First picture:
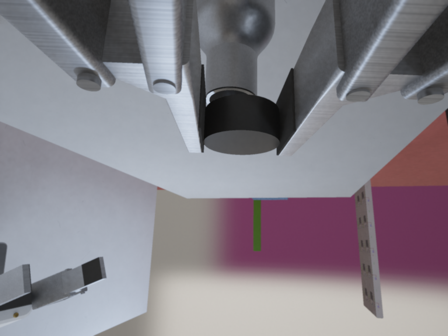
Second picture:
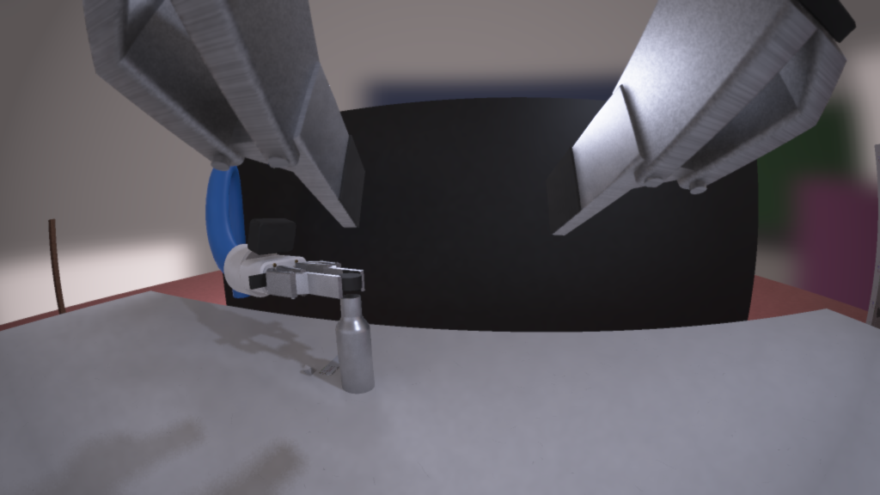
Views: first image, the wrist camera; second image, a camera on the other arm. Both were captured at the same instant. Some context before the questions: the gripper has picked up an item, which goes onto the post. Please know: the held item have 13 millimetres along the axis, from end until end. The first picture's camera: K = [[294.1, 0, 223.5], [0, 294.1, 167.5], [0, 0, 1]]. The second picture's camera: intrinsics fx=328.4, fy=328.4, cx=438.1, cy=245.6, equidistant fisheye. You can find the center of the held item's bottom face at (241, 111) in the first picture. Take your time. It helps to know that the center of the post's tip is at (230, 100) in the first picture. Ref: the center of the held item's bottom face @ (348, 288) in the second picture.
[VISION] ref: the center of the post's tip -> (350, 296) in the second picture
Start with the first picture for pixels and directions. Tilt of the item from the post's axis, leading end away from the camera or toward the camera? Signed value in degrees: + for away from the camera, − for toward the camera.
0
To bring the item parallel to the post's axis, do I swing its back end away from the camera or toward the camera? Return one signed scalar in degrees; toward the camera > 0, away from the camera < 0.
0
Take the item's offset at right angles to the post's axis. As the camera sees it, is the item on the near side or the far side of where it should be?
the near side
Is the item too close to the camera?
Yes.
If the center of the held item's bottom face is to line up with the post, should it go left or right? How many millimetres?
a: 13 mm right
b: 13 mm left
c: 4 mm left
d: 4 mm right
c
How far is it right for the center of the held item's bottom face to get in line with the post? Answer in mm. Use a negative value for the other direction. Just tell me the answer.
-4
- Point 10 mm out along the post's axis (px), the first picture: (230, 124)
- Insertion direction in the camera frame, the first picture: [0.03, -0.97, 0.24]
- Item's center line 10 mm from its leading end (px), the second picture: (348, 278)
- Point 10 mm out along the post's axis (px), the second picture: (349, 286)
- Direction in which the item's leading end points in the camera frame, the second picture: [0.01, 0.99, 0.10]
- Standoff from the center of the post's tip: 7 mm
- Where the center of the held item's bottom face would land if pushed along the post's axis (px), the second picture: (349, 294)
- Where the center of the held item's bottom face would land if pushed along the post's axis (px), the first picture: (242, 95)
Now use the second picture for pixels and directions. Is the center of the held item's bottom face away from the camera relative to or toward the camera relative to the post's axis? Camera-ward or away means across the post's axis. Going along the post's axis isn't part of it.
Away
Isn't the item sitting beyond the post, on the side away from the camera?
Yes
